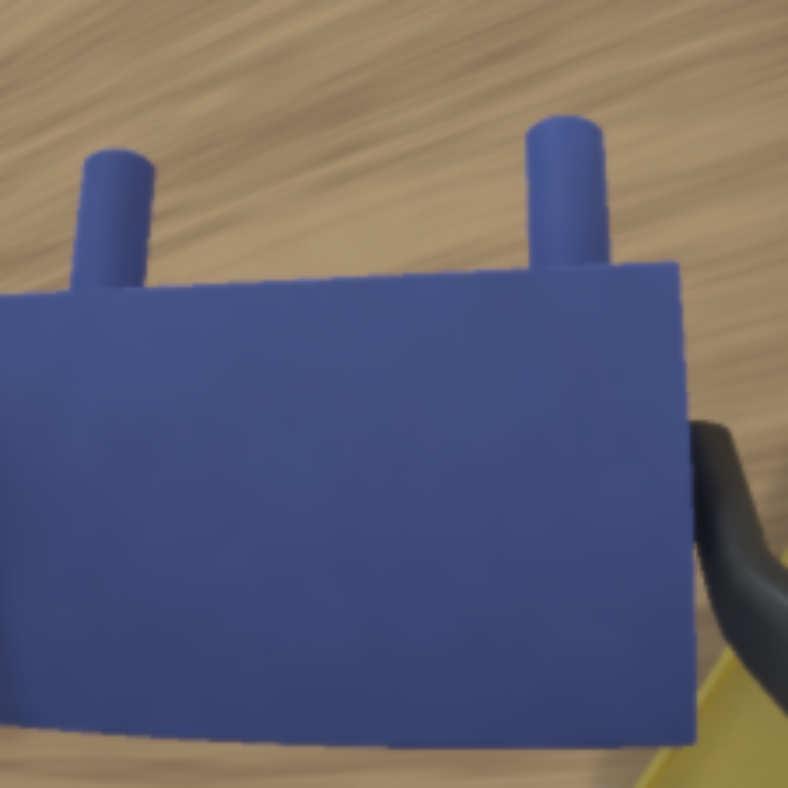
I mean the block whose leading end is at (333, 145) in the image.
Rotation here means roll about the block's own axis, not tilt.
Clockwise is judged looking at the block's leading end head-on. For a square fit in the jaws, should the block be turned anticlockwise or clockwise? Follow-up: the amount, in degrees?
10° anticlockwise

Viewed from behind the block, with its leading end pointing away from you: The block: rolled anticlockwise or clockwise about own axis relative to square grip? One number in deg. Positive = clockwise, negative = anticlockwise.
-10
